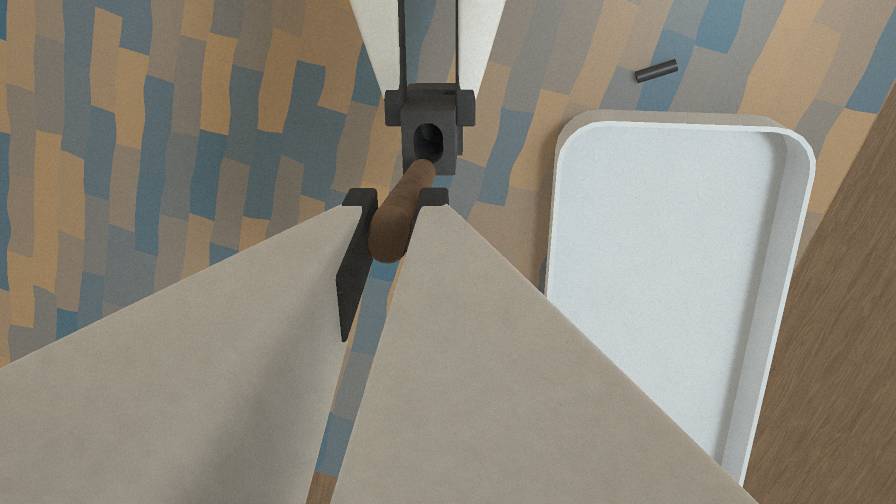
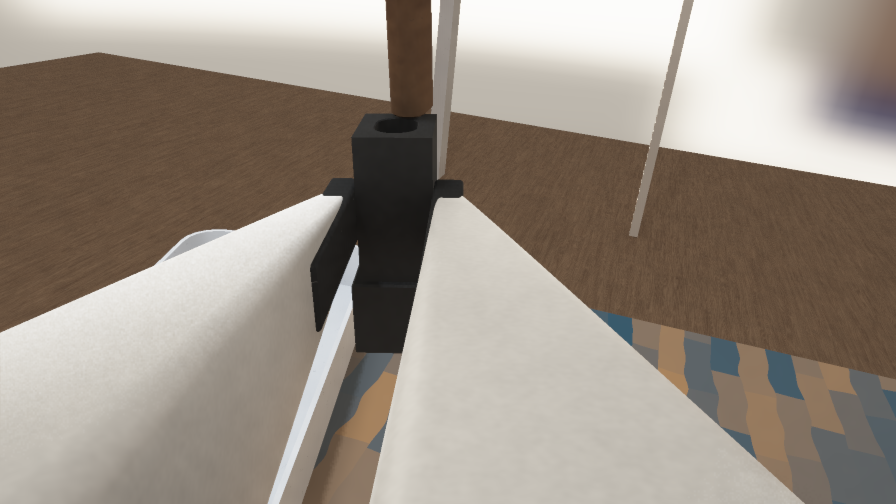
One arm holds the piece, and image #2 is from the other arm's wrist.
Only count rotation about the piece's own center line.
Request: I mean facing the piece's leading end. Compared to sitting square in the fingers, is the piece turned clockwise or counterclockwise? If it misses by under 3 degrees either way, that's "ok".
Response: counterclockwise
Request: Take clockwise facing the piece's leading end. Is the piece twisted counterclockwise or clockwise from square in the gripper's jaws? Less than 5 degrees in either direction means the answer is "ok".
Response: counterclockwise
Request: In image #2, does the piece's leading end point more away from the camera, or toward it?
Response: away
